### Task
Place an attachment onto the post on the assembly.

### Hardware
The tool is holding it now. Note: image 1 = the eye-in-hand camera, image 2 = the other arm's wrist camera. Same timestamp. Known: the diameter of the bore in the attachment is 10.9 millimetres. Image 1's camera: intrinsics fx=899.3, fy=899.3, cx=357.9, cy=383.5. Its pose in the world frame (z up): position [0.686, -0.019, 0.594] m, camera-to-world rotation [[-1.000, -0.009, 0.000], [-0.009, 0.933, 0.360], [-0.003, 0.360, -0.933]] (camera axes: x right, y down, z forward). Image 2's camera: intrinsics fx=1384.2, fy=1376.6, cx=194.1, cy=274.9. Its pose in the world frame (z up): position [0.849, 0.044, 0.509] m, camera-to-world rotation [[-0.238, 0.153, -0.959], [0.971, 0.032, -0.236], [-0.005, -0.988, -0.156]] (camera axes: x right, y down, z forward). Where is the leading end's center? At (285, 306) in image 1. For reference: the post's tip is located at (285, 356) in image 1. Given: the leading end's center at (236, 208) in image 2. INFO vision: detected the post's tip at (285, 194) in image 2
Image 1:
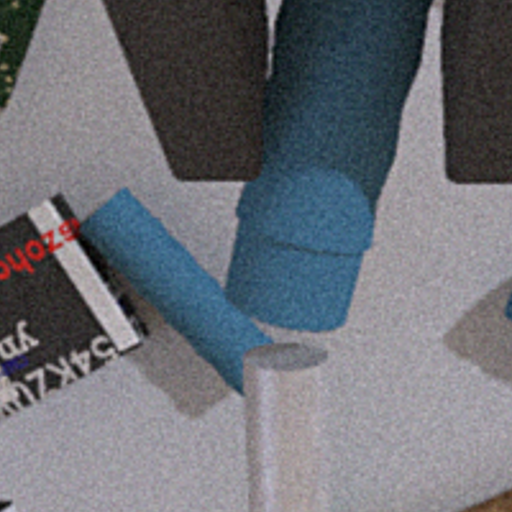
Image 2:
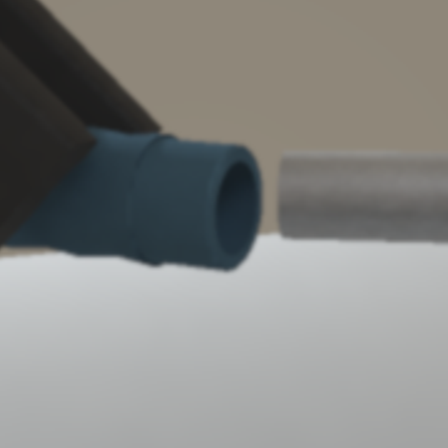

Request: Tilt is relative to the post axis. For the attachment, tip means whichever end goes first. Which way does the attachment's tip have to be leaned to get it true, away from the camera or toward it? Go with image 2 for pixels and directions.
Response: Away

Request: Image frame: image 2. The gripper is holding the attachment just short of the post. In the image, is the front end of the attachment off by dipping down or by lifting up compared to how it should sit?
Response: down

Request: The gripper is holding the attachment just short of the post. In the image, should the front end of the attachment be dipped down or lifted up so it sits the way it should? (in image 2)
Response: up

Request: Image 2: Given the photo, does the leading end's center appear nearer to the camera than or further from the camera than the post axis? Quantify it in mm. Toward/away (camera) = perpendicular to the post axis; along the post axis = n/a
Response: 0.1 mm further

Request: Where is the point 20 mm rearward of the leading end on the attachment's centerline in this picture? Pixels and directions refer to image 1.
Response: (325, 137)

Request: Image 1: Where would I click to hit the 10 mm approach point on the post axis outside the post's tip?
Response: (283, 273)

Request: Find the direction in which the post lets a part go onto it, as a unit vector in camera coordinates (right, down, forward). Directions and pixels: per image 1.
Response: [-0.01, 0.93, 0.36]

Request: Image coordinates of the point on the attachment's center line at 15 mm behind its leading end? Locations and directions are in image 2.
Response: (123, 196)

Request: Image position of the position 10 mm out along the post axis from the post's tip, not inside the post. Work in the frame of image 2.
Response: (199, 193)

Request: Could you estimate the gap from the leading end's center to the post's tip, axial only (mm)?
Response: 5.6

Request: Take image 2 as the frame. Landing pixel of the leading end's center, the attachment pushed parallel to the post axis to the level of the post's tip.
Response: (284, 209)

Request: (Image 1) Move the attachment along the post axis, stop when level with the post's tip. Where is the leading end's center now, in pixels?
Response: (286, 351)
